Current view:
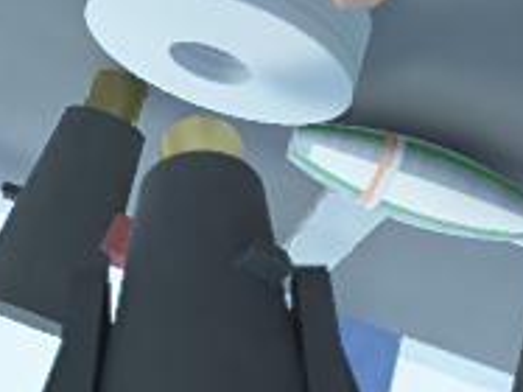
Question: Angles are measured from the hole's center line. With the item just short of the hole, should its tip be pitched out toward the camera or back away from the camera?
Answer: Out toward the camera
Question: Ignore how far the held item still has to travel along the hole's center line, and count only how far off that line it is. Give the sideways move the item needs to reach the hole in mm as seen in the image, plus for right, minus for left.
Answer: -3.3 mm
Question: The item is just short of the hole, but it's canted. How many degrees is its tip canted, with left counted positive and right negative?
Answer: +13°
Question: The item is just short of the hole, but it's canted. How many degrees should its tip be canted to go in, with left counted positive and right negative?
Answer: -13°
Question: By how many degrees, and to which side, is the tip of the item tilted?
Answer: 13° to the left
